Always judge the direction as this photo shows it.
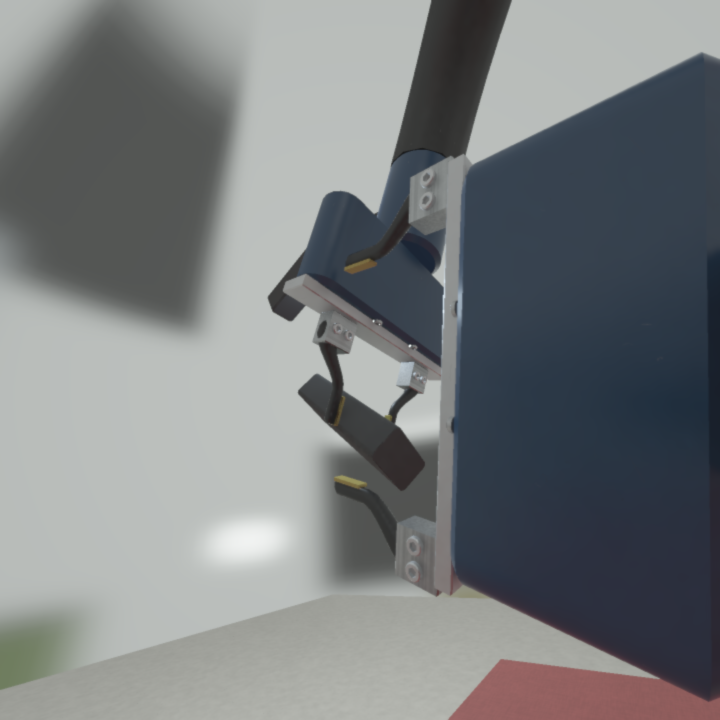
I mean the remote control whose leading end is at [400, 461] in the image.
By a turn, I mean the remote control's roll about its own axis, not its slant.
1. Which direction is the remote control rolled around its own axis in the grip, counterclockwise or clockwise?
clockwise

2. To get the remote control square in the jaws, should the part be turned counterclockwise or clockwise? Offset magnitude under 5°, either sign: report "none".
counterclockwise
